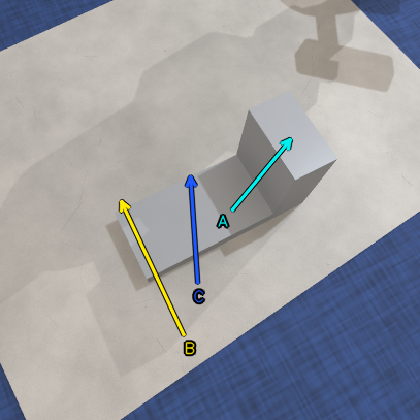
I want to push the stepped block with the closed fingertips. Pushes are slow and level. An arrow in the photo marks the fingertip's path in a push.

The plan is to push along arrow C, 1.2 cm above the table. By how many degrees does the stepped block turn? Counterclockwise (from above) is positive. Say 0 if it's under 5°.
-54

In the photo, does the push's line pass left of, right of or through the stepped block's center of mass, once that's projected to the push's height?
Left of it

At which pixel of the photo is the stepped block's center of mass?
[242, 184]

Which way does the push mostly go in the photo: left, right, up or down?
up
